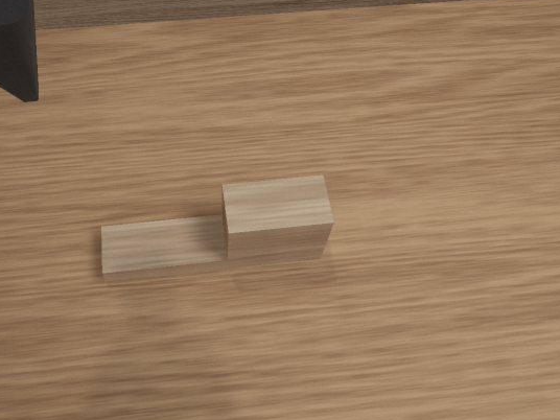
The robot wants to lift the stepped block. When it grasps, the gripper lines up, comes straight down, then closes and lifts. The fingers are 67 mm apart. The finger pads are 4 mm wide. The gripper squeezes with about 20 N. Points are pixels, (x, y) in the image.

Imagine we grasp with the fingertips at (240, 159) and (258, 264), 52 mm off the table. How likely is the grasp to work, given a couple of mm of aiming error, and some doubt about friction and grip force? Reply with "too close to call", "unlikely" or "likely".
too close to call
